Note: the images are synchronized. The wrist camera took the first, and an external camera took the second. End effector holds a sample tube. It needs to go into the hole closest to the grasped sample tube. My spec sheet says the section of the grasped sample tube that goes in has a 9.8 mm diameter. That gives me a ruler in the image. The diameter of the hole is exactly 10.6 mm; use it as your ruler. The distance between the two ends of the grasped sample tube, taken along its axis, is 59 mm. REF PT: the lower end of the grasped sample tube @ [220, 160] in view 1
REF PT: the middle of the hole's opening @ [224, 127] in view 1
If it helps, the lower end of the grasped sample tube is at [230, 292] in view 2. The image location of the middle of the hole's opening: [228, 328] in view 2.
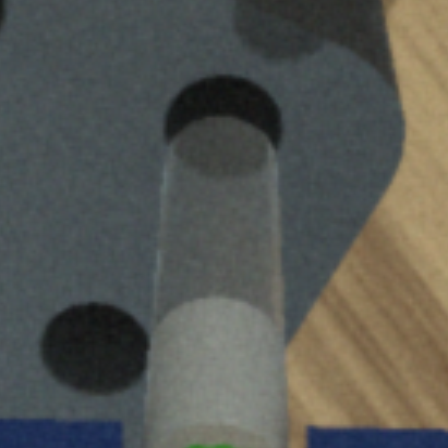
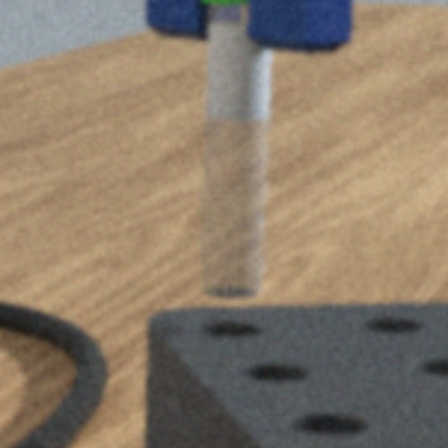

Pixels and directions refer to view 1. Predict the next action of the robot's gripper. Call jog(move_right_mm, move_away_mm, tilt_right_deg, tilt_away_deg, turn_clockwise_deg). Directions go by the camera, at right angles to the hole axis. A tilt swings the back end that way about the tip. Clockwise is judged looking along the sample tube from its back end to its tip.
jog(0.3, 0.0, 0, 0, 0)
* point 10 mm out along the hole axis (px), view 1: [224, 182]
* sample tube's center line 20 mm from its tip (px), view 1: [218, 285]
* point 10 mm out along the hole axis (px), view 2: [230, 269]
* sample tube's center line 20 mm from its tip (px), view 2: [235, 172]
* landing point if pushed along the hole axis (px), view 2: [229, 329]
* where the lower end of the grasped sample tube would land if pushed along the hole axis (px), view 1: [221, 127]
